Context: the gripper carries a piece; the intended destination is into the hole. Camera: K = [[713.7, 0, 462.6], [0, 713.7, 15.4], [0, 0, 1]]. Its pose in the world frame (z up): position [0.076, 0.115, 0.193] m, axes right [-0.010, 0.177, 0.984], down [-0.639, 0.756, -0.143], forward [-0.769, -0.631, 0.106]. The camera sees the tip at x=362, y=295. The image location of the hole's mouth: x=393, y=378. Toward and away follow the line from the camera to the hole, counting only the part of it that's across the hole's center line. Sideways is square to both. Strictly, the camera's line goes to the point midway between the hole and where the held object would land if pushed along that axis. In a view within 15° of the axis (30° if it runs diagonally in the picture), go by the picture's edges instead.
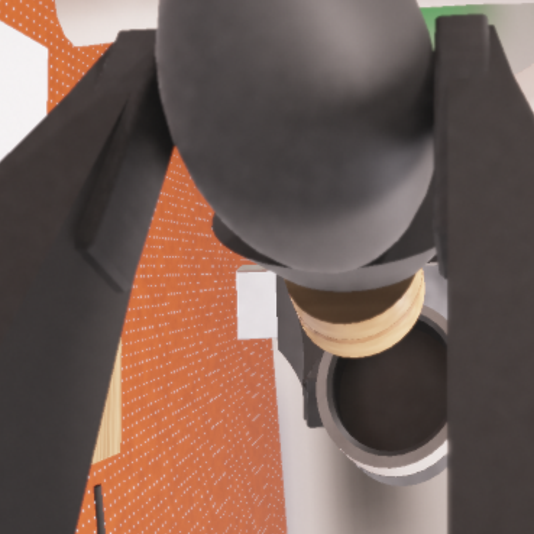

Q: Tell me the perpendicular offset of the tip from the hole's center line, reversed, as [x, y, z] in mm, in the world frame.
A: [0.0, 6.0, 1.0]
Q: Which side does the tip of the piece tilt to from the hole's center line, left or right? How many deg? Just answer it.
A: Left, 4°
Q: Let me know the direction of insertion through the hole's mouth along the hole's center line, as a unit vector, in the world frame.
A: [-1.00, 0.00, 0.03]
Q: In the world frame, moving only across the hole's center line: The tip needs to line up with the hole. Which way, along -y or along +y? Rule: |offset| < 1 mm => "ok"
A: +y
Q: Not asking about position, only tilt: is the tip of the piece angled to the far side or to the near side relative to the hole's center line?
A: Near side
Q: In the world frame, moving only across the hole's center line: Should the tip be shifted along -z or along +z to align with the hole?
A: +z
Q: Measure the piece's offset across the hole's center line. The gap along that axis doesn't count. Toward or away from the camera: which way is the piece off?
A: Away from the camera
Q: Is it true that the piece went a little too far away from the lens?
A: Yes
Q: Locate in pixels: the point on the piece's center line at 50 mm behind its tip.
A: x=303, y=72
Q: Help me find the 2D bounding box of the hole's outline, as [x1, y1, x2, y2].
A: [330, 314, 454, 450]
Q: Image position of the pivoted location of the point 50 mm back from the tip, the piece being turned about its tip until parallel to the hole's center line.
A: x=288, y=127
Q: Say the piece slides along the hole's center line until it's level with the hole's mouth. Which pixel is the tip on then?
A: x=383, y=344
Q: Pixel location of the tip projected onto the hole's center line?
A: x=372, y=334
